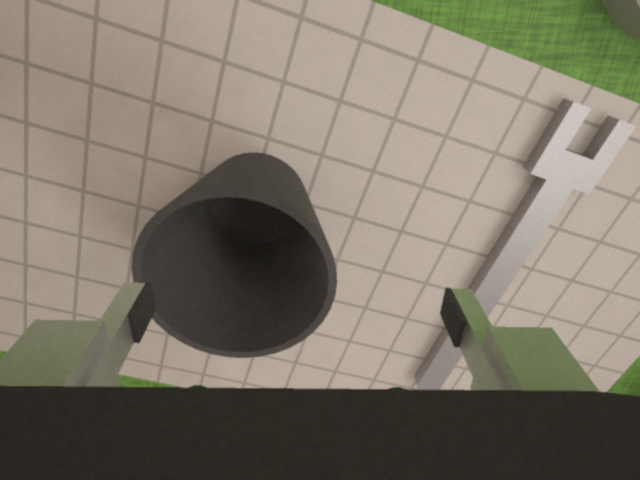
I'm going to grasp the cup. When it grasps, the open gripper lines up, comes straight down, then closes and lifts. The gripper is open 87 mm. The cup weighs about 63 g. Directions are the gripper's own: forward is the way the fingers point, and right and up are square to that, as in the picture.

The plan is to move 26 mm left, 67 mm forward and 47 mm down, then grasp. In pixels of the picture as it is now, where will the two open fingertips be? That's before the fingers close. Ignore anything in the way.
(156, 290) and (335, 293)

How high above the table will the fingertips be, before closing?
53 mm

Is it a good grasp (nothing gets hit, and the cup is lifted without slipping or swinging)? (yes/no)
yes
